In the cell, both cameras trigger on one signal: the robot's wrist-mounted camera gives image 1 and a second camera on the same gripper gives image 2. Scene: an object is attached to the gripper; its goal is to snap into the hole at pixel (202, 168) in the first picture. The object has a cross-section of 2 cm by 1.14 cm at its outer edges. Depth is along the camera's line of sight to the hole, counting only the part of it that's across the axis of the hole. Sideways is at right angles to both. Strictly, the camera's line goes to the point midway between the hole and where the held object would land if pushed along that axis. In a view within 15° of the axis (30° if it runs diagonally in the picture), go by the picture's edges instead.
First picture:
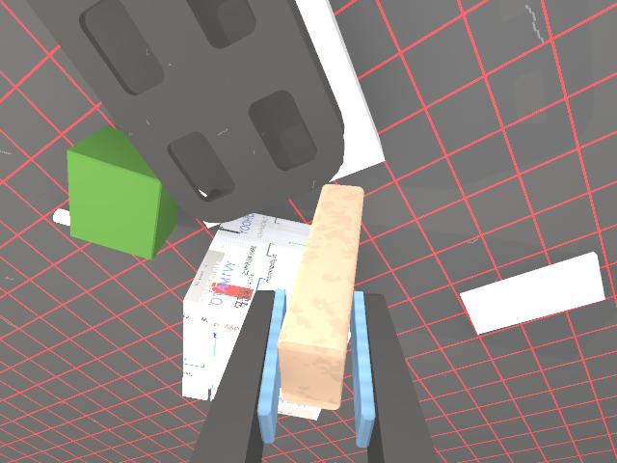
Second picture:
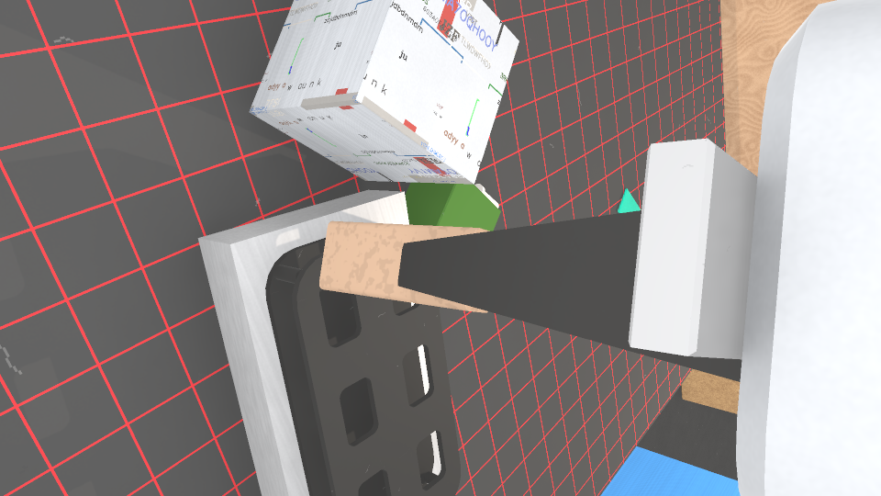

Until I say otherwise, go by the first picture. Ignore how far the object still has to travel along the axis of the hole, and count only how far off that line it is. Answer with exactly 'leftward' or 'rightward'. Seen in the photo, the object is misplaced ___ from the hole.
rightward

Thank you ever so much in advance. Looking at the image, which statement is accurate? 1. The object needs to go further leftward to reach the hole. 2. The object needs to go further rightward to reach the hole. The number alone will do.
1

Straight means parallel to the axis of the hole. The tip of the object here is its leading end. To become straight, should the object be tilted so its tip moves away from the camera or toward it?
It should be tilted so its tip moves away from the camera.

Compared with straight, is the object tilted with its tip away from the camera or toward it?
It's tilted with its tip toward the camera.

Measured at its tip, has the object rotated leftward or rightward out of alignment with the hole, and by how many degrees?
Rightward, 5°

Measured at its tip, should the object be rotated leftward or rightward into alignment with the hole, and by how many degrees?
Leftward, 5°

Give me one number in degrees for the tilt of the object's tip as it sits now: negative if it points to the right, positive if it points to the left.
-5°

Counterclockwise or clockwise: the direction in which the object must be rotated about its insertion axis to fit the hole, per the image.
counterclockwise

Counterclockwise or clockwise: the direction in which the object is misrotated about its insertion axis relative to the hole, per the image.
clockwise

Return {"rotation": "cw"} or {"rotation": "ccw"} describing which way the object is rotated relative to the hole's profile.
{"rotation": "cw"}
